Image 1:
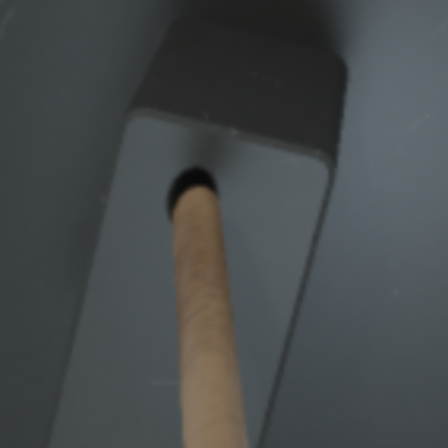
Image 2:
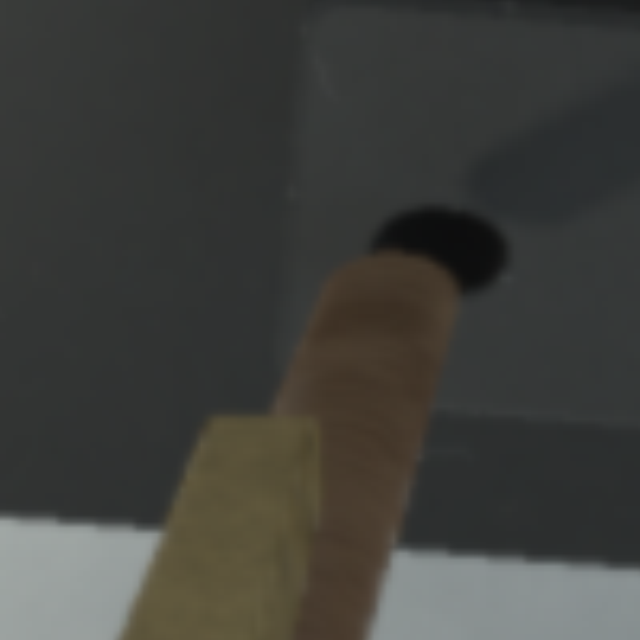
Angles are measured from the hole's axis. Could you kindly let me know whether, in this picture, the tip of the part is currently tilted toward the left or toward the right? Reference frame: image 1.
The tip is tilted toward the left.
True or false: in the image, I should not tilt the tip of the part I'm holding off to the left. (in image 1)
True
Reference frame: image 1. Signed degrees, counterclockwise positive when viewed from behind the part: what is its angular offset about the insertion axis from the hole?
+5.2
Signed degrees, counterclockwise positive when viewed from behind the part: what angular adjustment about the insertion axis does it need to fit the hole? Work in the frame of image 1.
-5.2
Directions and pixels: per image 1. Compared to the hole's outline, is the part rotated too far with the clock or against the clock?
against
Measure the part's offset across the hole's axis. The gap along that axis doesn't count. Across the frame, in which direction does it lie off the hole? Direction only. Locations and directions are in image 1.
right
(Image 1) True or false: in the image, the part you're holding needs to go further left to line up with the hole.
True
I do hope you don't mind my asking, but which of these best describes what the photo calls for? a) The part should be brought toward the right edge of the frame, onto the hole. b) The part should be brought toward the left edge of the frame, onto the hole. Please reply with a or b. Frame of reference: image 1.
b
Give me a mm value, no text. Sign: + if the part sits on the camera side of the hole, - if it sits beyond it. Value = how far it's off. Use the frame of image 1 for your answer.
2.3
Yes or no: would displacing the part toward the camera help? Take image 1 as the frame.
No
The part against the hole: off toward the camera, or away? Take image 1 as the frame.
toward the camera
